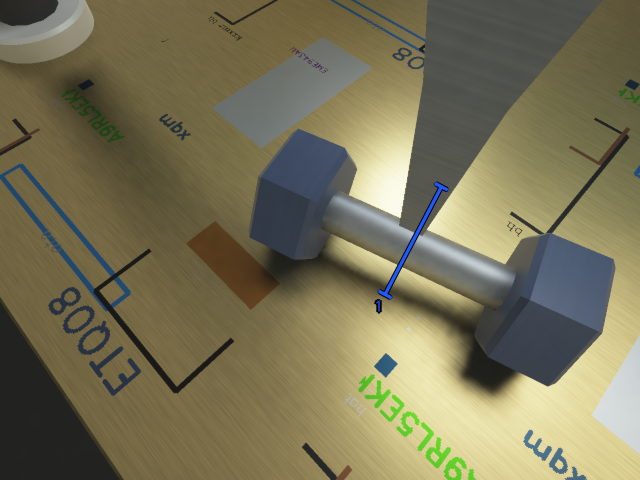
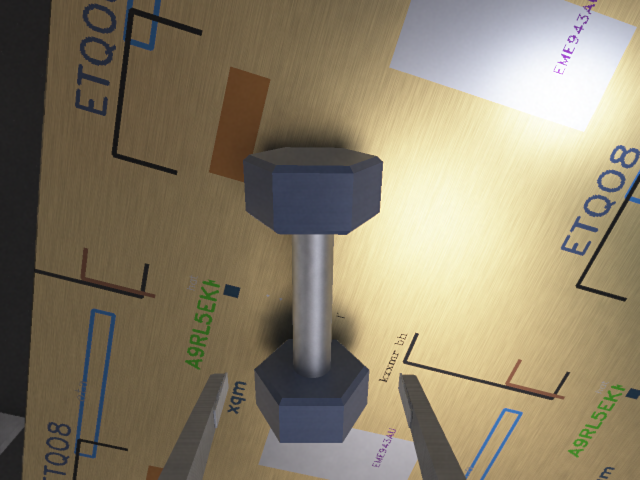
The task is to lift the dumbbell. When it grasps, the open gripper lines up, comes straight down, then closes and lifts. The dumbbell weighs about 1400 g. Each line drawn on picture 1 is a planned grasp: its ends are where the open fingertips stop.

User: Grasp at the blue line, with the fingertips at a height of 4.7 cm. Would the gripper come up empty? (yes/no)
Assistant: yes
